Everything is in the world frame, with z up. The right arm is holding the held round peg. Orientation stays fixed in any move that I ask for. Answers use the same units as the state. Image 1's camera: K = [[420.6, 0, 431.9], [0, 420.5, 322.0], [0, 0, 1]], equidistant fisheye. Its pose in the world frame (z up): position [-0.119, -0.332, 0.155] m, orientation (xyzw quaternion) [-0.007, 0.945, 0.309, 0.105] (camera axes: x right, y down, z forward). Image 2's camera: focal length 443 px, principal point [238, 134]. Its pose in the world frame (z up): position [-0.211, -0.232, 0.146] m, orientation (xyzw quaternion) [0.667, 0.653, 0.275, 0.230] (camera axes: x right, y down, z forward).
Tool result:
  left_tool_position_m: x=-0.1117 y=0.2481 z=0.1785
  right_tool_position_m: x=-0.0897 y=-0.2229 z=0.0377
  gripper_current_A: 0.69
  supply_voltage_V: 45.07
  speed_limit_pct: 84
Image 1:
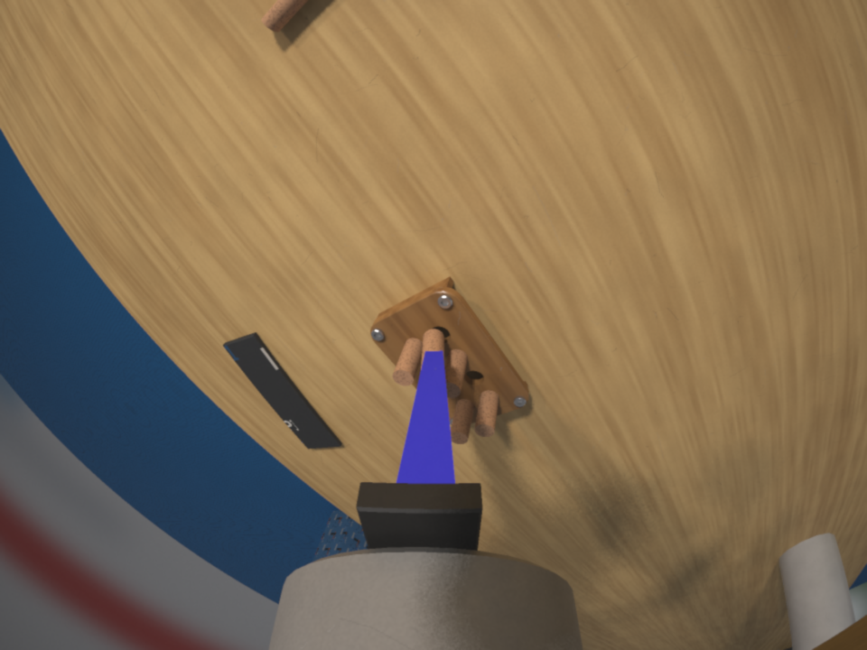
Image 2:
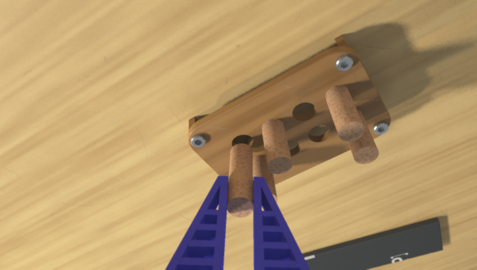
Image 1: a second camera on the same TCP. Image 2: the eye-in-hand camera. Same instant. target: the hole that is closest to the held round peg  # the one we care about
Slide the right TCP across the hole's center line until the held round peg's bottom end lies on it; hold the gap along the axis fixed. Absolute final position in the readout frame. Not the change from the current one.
x=-0.0918 y=-0.2220 z=0.0377
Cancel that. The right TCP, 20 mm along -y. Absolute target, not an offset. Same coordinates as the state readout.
x=-0.0897 y=-0.2429 z=0.0377
